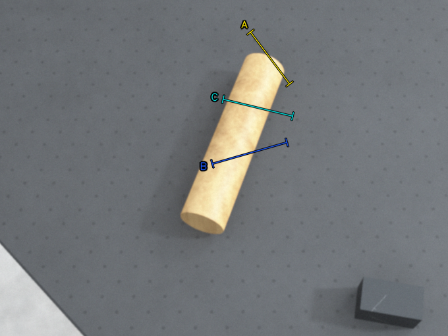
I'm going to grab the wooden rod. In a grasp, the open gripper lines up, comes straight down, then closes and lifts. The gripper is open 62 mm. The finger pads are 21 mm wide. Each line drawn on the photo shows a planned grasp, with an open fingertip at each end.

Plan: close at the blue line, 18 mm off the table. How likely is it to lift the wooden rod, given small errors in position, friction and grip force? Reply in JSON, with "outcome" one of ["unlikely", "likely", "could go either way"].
{"outcome": "unlikely"}
